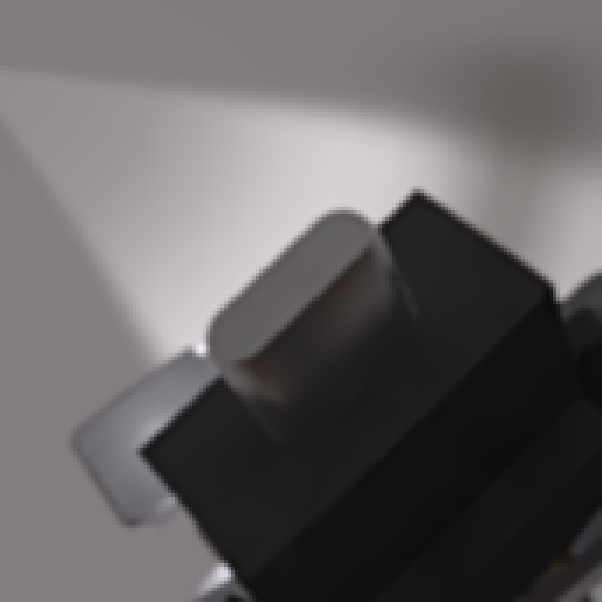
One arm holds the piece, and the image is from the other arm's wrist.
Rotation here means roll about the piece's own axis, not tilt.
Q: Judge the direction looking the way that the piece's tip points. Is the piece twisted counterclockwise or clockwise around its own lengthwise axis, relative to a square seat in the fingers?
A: clockwise

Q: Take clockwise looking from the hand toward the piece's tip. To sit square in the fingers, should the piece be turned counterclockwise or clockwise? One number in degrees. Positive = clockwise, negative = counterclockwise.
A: -6
